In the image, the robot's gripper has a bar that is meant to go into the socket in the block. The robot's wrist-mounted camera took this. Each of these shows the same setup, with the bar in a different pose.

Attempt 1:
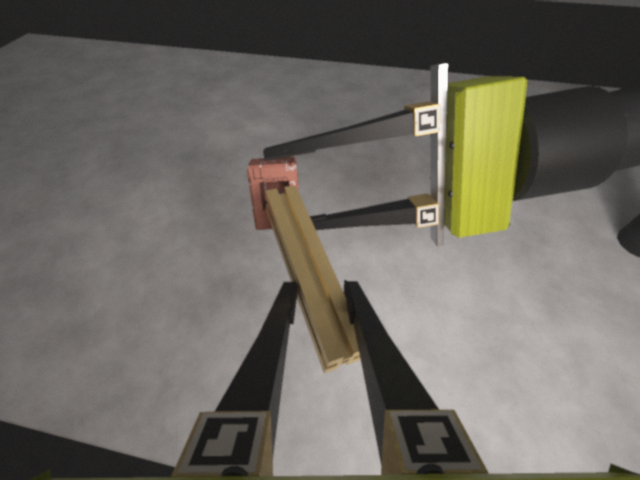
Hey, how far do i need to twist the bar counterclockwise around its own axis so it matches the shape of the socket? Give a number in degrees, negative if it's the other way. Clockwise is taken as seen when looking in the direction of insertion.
2

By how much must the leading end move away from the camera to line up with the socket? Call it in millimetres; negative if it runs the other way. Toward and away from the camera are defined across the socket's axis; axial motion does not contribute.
2
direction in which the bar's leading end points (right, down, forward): [-0.35, -0.78, 0.52]
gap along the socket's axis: 10 mm

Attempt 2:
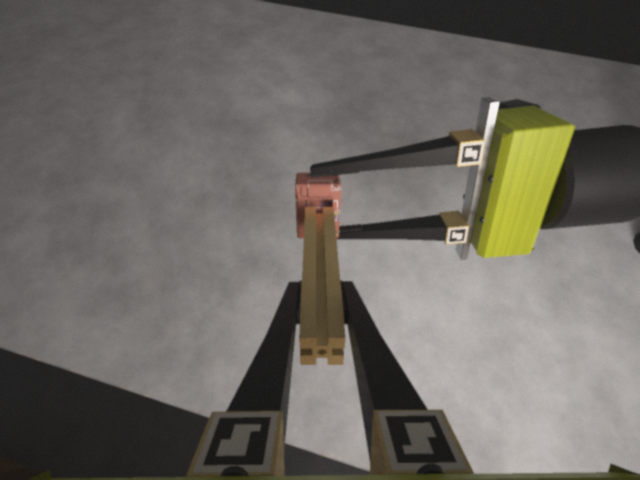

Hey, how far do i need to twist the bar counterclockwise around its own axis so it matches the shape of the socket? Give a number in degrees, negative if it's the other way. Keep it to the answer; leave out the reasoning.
0

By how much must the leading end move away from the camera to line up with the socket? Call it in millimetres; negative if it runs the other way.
0
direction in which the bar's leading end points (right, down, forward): [-0.01, -0.59, 0.81]
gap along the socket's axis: 10 mm

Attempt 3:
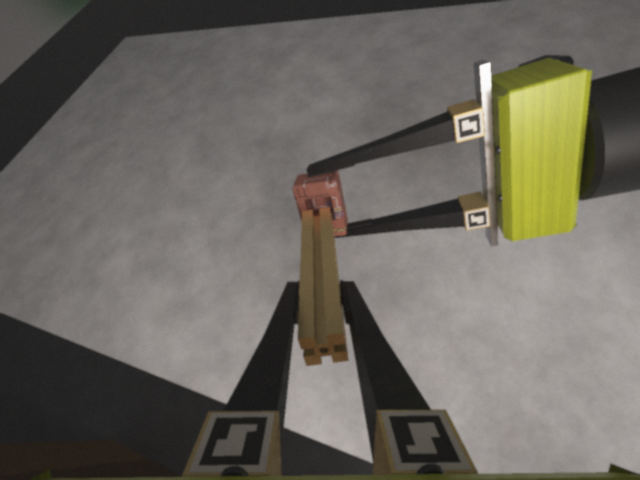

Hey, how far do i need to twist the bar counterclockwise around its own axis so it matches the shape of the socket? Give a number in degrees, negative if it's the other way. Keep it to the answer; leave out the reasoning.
2

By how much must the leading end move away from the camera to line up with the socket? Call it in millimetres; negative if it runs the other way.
-2
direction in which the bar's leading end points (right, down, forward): [-0.03, -0.57, 0.82]
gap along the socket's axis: 12 mm

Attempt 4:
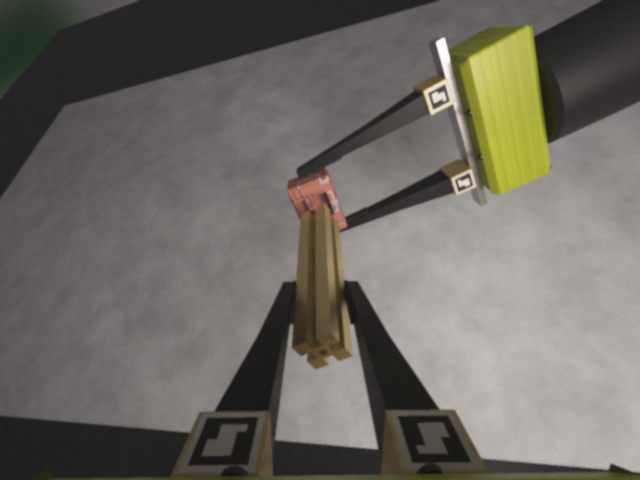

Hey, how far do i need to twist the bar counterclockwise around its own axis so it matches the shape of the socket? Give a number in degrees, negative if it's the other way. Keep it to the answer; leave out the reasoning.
-11

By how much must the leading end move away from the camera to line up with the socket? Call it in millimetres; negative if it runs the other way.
0
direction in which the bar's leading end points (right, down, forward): [-0.01, -0.59, 0.81]
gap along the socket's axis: 18 mm

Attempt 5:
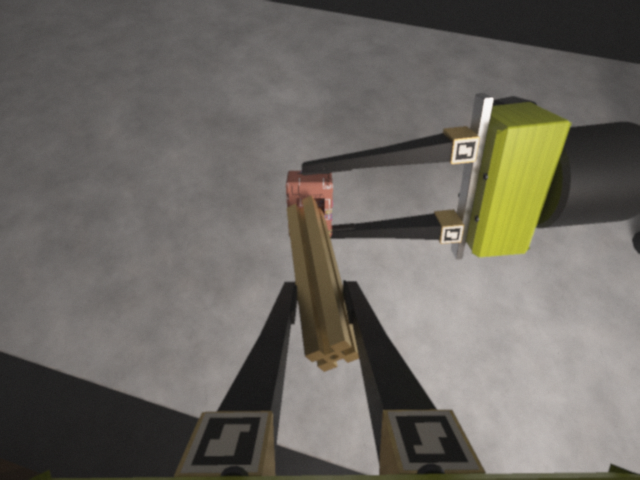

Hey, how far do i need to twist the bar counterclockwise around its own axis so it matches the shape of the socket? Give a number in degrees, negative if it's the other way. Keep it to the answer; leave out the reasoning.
-28

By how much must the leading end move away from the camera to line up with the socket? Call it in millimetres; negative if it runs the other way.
4
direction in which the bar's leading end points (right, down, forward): [-0.15, -0.66, 0.73]
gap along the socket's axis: 8 mm

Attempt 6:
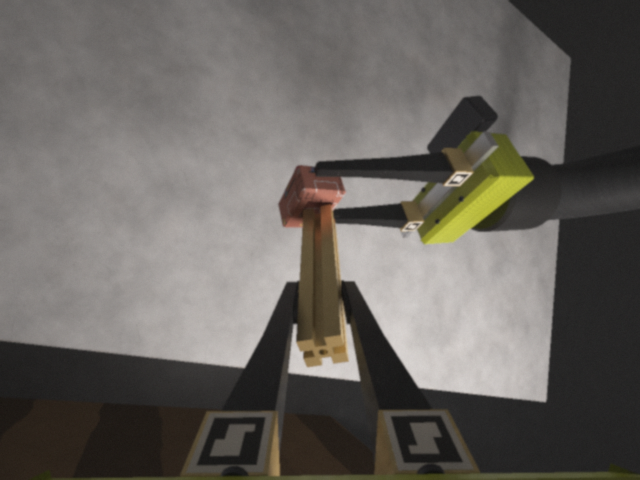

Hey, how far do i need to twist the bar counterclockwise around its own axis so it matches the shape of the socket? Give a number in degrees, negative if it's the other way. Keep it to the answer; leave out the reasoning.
-33

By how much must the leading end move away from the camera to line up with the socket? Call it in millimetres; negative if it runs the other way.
-3
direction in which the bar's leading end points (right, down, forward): [-0.01, -0.59, 0.81]
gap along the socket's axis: 6 mm

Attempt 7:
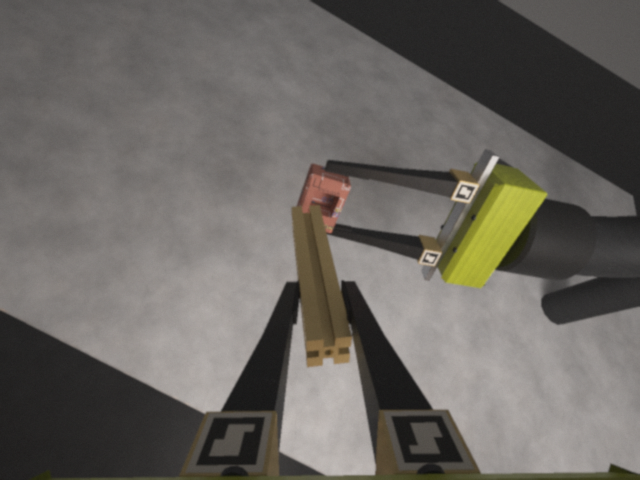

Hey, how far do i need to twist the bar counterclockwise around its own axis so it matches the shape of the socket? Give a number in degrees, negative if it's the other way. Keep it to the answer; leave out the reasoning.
-18

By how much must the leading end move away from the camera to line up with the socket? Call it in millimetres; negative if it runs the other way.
4
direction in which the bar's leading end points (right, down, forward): [-0.13, -0.60, 0.79]
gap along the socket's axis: 27 mm

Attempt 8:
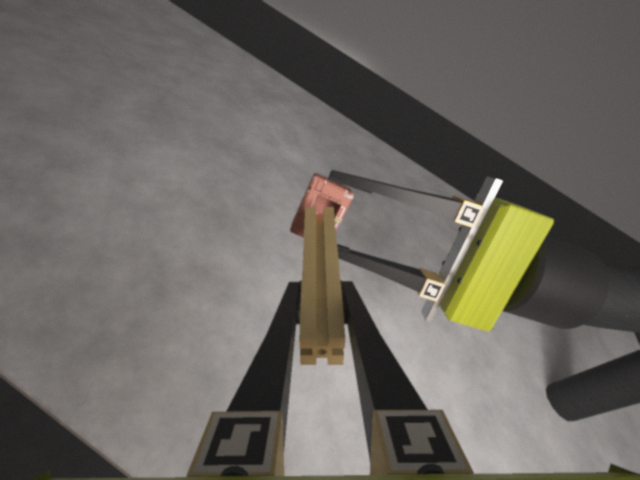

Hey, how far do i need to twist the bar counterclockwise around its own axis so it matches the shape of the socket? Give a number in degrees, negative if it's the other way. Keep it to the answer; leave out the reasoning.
-24

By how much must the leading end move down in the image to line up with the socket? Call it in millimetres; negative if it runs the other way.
-2
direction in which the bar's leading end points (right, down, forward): [-0.01, -0.59, 0.81]

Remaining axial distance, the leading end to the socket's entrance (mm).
Unclear when looking along the axis: about 0 to 25 mm. A look from the side would settle it.
